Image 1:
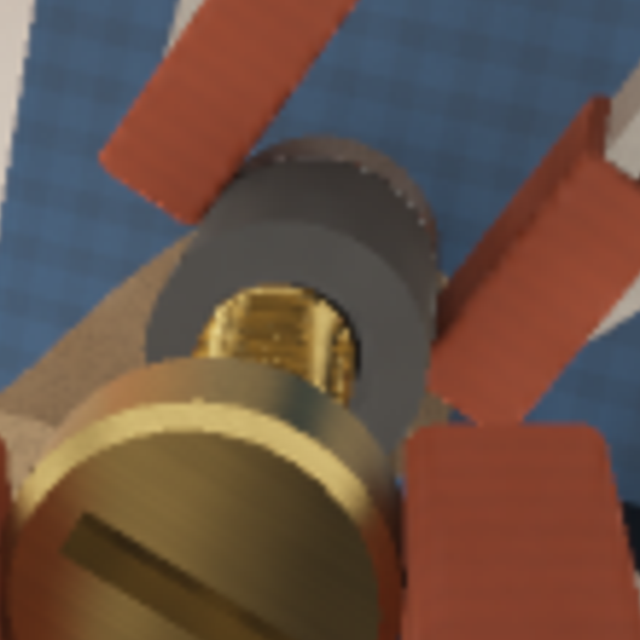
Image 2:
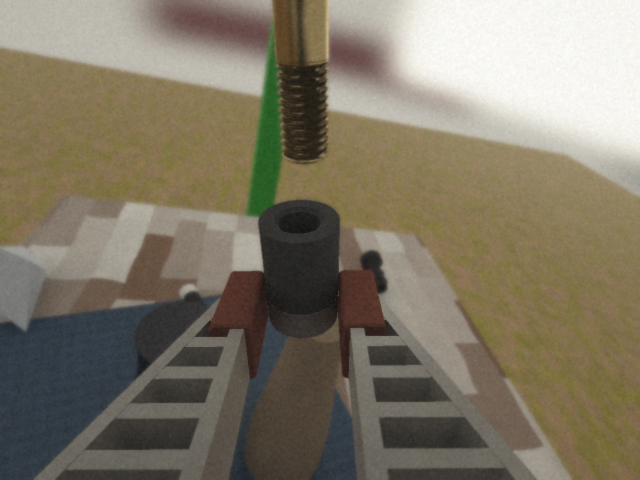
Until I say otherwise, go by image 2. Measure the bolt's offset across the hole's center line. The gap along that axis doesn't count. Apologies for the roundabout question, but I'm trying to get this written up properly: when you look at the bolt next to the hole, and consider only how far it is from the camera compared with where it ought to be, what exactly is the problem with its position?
It's too close to the camera

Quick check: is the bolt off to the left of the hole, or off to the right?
It's off to the right.

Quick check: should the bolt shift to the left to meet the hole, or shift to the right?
It should shift to the left.
